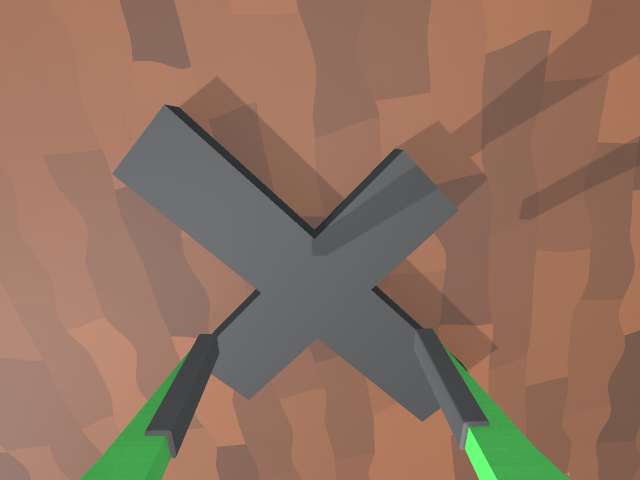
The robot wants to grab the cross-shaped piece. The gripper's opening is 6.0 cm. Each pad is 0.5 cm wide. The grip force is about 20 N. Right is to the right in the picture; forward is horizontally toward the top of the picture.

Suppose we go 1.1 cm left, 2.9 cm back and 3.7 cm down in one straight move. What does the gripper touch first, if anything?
The cross-shaped piece
